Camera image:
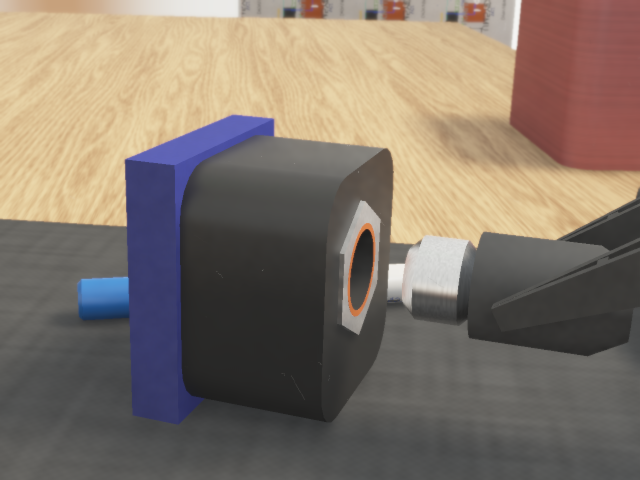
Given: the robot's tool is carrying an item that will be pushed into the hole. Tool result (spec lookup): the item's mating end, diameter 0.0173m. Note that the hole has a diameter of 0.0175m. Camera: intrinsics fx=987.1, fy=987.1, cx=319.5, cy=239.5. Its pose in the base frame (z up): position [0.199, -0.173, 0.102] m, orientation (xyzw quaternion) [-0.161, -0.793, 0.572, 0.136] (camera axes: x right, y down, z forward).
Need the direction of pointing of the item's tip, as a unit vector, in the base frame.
[0.74, -0.67, 0.00]
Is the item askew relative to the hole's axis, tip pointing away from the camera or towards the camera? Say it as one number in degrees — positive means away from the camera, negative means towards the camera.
-1
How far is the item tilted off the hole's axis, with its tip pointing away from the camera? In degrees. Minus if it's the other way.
-1
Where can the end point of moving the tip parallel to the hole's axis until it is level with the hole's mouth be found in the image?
(354,267)
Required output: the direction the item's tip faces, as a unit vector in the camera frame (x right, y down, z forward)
[-0.95, -0.12, 0.28]
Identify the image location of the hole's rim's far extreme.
(371,271)
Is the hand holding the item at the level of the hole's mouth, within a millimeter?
No
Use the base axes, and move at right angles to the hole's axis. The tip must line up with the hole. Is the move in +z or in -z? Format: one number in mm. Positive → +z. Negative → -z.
-2.2
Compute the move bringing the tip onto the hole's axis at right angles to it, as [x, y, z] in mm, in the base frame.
[-3.8, -4.0, -2.2]
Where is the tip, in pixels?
(408,275)
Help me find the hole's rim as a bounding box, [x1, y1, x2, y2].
[349, 229, 373, 310]
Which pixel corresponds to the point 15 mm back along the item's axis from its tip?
(482,285)
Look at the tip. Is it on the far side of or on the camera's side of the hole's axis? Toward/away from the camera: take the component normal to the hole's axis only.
Camera's side
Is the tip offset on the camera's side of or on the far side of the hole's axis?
Camera's side
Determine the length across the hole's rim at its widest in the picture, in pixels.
82
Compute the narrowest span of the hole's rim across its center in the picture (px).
21
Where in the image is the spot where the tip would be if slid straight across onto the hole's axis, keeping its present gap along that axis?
(414,277)
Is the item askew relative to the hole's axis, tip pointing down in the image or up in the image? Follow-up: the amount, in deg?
0 degrees
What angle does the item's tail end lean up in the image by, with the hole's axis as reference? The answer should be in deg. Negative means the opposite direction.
0
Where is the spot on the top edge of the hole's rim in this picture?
(367,229)
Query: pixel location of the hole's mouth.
(361,269)
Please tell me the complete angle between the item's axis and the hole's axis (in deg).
1
